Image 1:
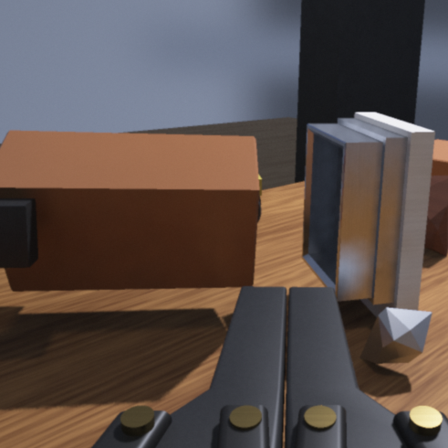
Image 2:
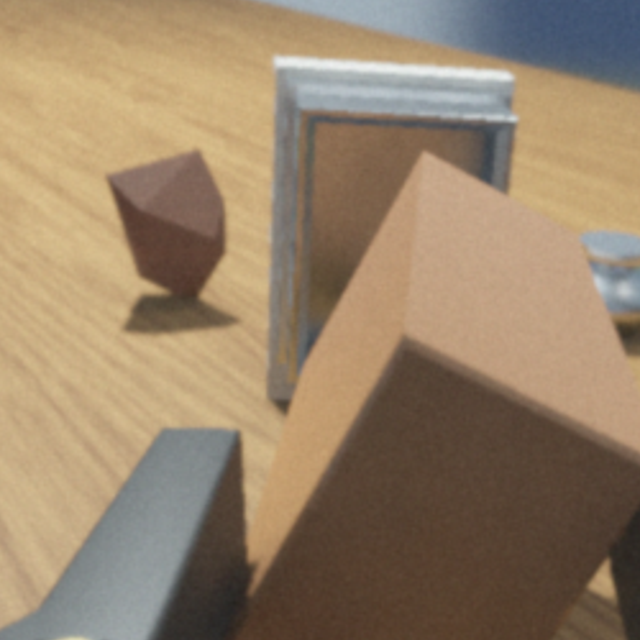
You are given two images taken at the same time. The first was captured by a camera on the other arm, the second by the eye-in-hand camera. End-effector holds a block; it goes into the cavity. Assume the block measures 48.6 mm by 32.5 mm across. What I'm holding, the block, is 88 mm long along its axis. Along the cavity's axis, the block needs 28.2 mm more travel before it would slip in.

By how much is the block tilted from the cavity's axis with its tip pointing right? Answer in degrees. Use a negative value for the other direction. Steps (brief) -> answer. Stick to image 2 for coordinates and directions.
Tip at (437, 299)
50 mm back along its center line: (434, 420)
If it were straight, that would be at (490, 424)
The difference has a component of 51.0 px left
At about 6.88 px/mm, that's 51.0 / 6.88 = 7.4 mm
Its back end leans asin(7.4 / 50) = 9° that way, so its tip points right
Final answer: +9
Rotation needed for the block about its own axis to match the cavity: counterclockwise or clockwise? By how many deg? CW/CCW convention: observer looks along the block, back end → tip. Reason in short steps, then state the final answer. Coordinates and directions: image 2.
Across its tip, its midline runs from (366, 262) to (507, 335)
Matched to the cavity, that would run from (357, 293) to (517, 305)
So it's rolled about 24° clockwise
Final answer: Counterclockwise, 24°
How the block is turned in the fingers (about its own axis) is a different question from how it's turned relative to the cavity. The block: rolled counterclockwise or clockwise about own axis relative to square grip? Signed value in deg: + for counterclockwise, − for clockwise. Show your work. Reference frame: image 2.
Across its tip, its midline runs from (366, 262) to (507, 335)
Square in the fingers, that would run from (357, 298) to (518, 300)
So it's rolled about 28° clockwise
Final answer: -28
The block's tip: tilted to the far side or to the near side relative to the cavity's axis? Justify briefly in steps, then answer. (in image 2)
Tip at (437, 299)
50 mm back along its center line: (434, 420)
If it were straight, that would be at (490, 424)
The difference has a component of 22.4 px to the near side
At about 6.0 px/mm, that's 22.4 / 6.0 = 3.7 mm
Its back end leans asin(3.7 / 50) = 4° that way, so its tip points to the far side
Final answer: Far side
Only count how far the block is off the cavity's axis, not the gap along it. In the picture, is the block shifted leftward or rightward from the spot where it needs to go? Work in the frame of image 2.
It's shifted rightward.
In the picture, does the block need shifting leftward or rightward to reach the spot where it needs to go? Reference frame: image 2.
It needs shifting leftward.
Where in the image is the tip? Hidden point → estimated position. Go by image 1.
(254, 212)
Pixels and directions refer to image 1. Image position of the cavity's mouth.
(320, 207)
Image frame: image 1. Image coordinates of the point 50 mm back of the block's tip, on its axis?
(119, 212)
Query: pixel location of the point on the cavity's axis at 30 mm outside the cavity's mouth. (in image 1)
(248, 211)
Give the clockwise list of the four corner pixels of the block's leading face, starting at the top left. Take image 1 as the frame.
(255, 139), (259, 190), (253, 284), (250, 230)
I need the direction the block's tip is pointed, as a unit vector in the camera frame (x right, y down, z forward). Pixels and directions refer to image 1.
[0.99, 0.01, 0.17]
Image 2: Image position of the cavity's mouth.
(400, 253)
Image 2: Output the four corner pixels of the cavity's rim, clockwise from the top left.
(316, 124), (499, 134), (476, 368), (305, 368)
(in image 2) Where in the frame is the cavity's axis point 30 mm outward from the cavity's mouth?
(420, 305)
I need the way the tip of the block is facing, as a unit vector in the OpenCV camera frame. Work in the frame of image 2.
[-0.03, -0.31, 0.95]
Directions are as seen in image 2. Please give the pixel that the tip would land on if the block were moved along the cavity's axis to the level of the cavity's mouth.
(417, 252)
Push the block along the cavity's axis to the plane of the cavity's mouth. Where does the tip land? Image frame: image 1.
(323, 209)
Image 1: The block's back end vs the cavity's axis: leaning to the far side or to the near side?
Far side
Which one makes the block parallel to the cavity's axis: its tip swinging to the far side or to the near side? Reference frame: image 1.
Far side
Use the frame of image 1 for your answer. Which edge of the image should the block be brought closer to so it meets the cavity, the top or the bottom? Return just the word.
top
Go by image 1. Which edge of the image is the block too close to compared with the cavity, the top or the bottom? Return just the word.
bottom
